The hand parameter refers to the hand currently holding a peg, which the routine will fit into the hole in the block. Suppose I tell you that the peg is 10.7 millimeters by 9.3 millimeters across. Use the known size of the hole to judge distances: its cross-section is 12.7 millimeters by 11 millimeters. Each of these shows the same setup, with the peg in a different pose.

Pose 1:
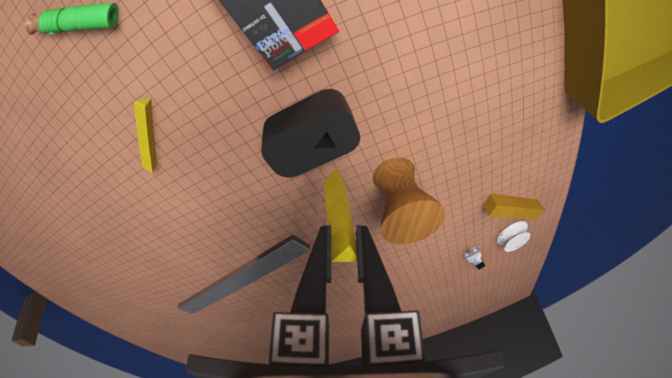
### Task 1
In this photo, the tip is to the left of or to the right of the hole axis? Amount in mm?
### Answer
right, 1.0 mm
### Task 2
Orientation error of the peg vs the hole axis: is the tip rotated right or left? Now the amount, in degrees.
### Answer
right, 2 degrees
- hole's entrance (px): [325, 142]
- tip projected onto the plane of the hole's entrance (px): [329, 150]

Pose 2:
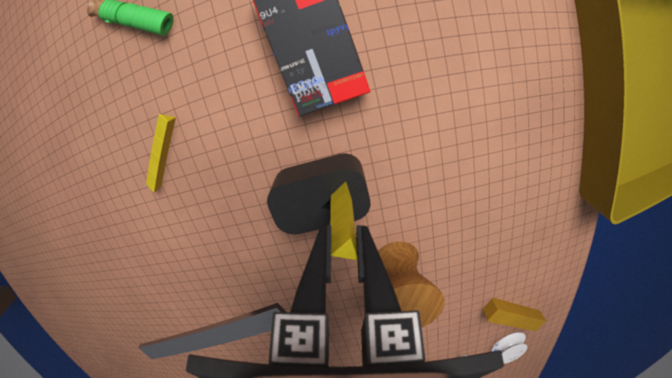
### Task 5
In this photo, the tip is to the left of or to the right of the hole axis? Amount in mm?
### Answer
right, 4.5 mm
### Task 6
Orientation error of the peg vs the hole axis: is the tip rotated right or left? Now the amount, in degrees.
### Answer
0 degrees
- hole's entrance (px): [334, 204]
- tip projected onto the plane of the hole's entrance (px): [342, 191]

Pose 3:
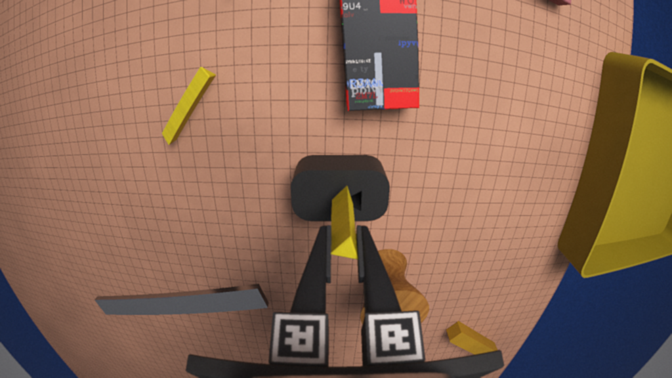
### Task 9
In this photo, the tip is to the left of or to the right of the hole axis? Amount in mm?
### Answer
left, 5.2 mm
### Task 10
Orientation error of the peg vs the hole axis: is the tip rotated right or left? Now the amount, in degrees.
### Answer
0 degrees
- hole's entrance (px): [354, 201]
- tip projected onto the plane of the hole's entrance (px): [343, 190]

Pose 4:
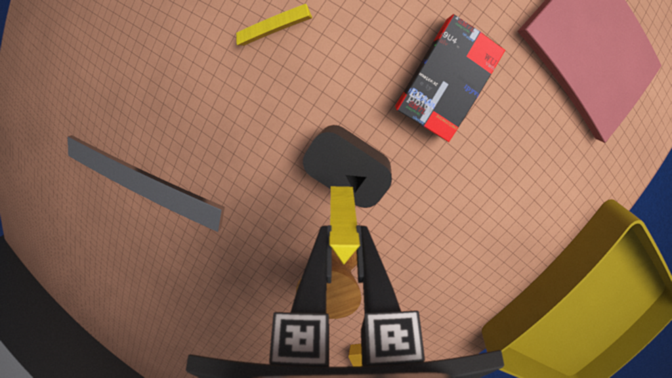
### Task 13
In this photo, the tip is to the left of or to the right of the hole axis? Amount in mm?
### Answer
left, 5.9 mm
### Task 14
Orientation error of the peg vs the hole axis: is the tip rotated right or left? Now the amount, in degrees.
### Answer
left, 9 degrees
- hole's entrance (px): [355, 181]
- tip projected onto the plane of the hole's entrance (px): [347, 174]

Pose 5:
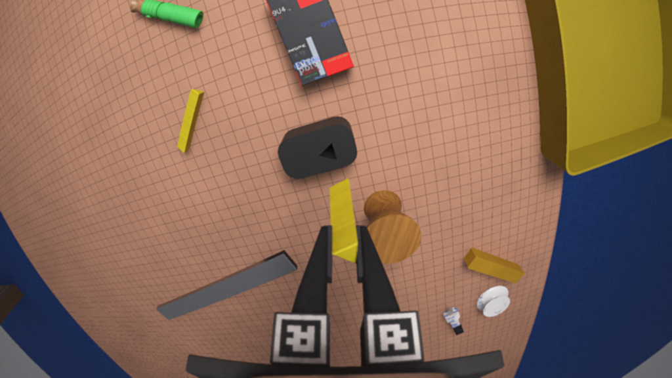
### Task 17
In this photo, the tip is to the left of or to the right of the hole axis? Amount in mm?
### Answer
right, 6.9 mm
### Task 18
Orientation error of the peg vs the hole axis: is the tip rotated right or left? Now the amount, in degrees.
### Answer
left, 1 degree
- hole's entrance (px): [329, 152]
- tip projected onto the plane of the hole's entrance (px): [339, 149]

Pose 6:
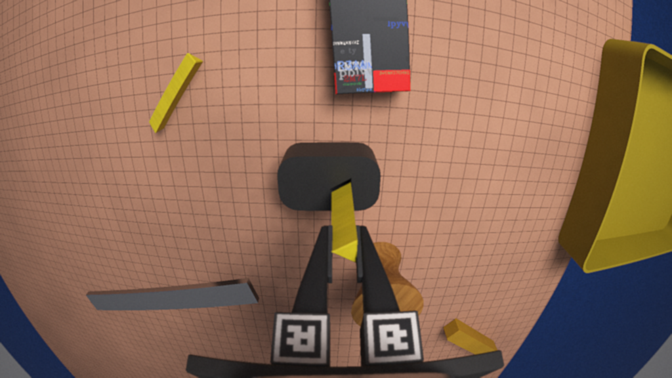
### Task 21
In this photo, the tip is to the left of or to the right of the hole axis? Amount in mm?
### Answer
0.0 mm
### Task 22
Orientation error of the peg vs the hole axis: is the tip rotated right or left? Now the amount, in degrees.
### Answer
0 degrees
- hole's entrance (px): [344, 189]
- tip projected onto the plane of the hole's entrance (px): [344, 189]

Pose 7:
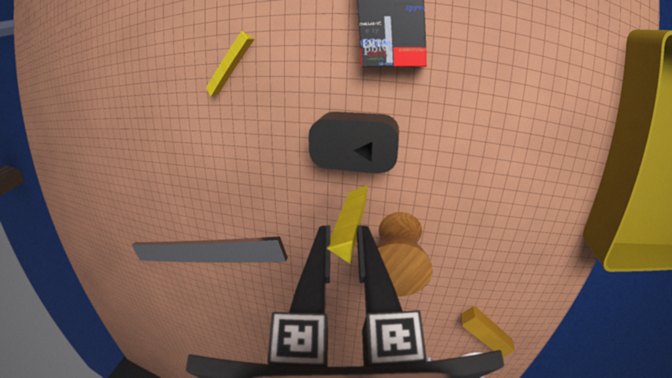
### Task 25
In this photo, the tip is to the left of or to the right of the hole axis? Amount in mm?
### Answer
right, 4.7 mm
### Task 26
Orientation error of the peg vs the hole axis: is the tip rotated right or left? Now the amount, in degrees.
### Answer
0 degrees
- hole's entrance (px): [365, 151]
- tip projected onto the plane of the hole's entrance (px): [367, 171]
